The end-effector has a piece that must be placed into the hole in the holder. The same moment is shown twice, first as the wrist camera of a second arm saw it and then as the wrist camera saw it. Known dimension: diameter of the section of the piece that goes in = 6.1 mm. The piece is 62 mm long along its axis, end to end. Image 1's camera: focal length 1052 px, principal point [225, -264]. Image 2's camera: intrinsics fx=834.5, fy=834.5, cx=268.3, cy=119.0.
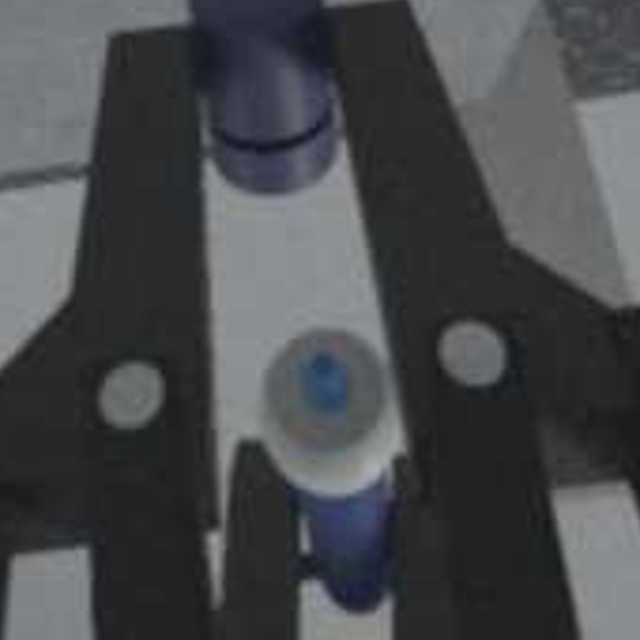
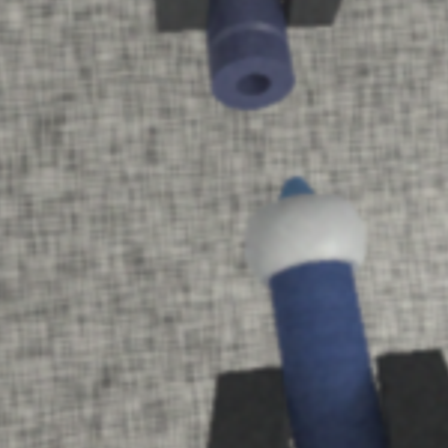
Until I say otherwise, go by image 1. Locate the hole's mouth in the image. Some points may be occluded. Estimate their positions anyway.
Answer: [274, 145]
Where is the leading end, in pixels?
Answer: [322, 364]
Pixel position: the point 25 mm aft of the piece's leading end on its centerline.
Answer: [339, 465]
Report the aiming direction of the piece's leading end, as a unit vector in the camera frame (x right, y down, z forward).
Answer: [-0.14, -0.84, -0.52]
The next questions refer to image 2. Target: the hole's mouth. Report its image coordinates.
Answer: [253, 85]
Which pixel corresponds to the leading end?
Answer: [294, 180]
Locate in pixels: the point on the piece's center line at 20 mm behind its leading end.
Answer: [316, 310]
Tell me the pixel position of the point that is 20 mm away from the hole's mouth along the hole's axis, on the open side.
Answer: [267, 180]
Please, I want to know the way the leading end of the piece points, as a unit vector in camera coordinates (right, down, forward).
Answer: [-0.15, -0.88, 0.45]
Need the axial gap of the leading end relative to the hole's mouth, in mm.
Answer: 25.9
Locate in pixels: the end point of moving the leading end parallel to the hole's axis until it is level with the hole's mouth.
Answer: [272, 50]
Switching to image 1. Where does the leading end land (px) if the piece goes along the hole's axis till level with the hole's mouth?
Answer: [304, 205]
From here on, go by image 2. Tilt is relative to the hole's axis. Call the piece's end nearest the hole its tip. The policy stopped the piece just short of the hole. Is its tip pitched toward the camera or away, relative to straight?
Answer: Its tip is pitched toward the camera.
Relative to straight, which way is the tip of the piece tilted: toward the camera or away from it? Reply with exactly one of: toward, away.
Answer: toward
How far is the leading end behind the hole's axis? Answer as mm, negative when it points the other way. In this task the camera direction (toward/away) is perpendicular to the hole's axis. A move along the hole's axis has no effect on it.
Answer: -8.6
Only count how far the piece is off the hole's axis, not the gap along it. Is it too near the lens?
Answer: Yes
